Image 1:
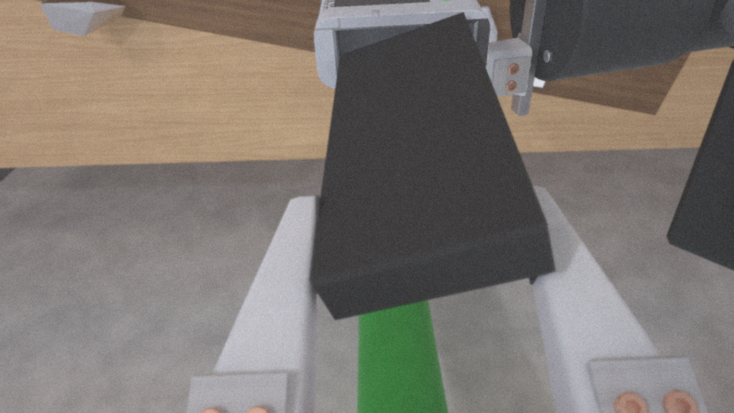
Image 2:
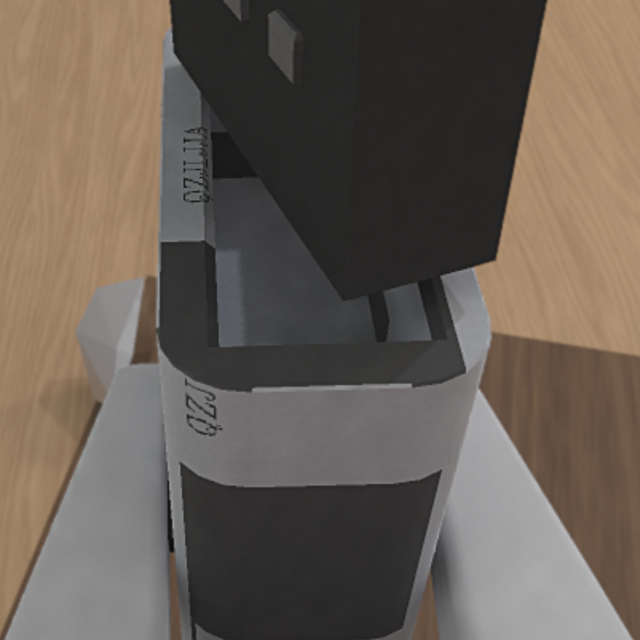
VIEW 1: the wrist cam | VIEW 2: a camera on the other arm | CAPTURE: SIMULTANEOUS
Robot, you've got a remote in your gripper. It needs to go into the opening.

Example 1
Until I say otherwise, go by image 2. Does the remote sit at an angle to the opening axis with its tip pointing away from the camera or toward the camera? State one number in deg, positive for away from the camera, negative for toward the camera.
-1

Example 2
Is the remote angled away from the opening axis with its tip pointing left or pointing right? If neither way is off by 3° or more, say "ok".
ok

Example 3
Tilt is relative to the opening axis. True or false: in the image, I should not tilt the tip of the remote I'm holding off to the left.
False

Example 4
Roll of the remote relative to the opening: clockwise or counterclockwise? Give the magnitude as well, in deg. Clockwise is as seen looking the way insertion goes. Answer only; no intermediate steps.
17° counterclockwise

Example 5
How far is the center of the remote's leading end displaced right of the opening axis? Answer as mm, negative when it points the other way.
0.8

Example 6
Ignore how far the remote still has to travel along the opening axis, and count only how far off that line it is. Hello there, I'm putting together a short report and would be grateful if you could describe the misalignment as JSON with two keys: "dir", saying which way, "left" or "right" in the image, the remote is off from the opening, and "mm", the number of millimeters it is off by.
{"dir": "right", "mm": 0.8}

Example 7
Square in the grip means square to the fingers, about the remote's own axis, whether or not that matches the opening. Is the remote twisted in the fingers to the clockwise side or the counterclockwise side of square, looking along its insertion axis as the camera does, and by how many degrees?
the counterclockwise side, 17 degrees

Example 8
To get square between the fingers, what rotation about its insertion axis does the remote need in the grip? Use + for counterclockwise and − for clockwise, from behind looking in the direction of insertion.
-17°
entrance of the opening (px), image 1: [404, 51]
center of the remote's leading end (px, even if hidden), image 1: [405, 50]
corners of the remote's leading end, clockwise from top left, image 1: [343, 55], [460, 14], [467, 44], [354, 82]
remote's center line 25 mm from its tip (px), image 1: [408, 80]
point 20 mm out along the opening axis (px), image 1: [409, 73]
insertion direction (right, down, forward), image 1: [-0.01, -0.61, 0.79]
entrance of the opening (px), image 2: [300, 159]
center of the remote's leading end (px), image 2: [309, 150]
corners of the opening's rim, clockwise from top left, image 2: [207, 39], [357, 33], [433, 332], [219, 338]
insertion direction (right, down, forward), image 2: [0.05, 0.68, 0.74]
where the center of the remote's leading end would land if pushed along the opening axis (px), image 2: [308, 159]
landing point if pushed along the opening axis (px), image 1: [405, 49]

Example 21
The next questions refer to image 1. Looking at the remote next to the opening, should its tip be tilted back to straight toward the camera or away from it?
Its tip should be tilted back away from the camera.

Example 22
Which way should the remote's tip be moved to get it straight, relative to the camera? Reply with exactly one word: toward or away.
away
